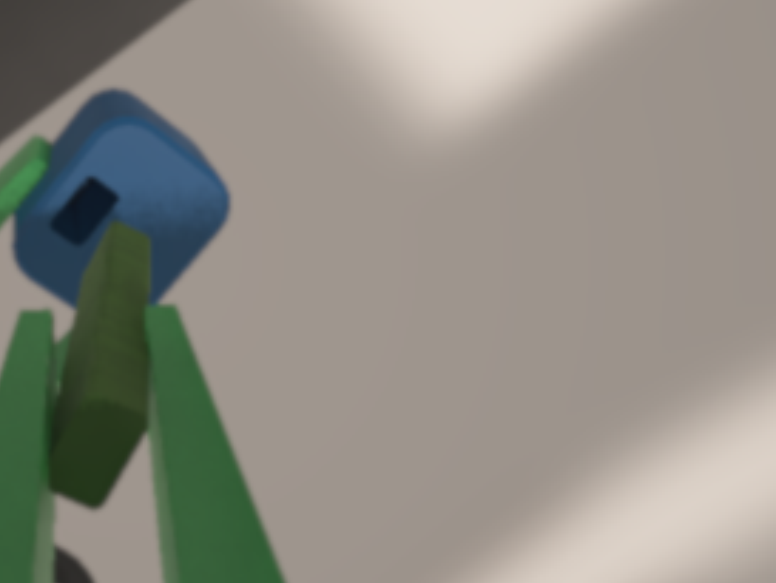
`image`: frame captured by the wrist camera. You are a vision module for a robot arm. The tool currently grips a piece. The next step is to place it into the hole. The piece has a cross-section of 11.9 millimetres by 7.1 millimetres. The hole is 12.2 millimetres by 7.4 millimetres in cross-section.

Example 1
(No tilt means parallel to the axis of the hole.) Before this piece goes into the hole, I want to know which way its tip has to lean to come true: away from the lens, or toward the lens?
Toward the lens
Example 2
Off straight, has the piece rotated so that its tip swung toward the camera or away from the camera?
Away from the camera
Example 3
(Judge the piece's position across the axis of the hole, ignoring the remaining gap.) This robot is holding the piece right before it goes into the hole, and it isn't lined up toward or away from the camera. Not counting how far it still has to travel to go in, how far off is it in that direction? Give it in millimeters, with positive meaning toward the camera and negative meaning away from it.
-3 mm
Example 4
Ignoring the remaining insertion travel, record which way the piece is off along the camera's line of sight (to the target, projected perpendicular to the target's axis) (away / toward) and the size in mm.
Away, 3 mm
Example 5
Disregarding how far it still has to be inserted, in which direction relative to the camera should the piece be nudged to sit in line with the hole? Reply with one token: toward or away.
toward
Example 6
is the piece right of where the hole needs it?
yes
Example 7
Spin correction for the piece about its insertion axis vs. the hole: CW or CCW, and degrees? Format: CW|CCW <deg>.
CW 12
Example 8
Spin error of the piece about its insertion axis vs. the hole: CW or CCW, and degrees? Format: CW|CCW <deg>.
CCW 12
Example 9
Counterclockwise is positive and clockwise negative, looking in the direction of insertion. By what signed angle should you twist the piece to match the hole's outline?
-12°
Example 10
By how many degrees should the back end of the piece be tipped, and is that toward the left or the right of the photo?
7°, toward the right.
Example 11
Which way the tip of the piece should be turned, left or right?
It should be turned to the left.
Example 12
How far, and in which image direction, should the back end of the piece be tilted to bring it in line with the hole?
7° to the right
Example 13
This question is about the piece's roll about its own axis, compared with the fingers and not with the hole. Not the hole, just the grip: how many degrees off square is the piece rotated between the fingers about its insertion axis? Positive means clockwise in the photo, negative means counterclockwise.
28°
